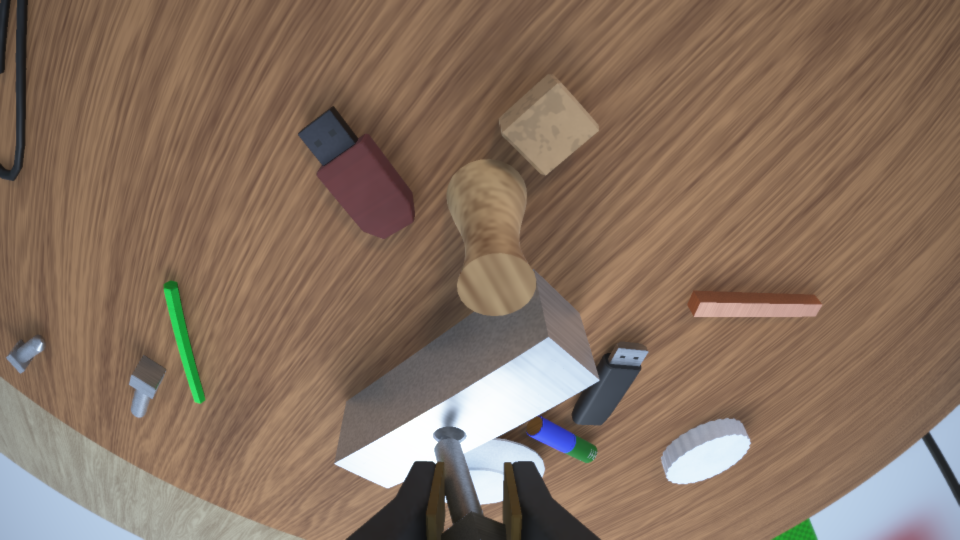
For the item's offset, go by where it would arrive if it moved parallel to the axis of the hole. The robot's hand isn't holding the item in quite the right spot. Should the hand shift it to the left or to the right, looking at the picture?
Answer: It should shift it to the right.
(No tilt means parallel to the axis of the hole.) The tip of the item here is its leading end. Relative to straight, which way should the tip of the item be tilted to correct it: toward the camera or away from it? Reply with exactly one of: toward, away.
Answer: toward
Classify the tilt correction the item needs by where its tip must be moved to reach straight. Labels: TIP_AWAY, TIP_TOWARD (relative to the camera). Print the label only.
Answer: TIP_TOWARD
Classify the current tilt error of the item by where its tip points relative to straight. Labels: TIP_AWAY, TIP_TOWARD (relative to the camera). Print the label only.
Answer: TIP_AWAY
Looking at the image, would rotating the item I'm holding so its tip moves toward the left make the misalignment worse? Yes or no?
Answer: Yes
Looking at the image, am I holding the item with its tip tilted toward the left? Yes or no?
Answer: Yes
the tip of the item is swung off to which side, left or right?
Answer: left
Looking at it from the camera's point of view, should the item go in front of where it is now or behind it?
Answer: behind
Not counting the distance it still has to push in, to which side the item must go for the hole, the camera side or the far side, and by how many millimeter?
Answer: To the far side, 1.5 mm.
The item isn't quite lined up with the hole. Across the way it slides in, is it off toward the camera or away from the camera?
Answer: toward
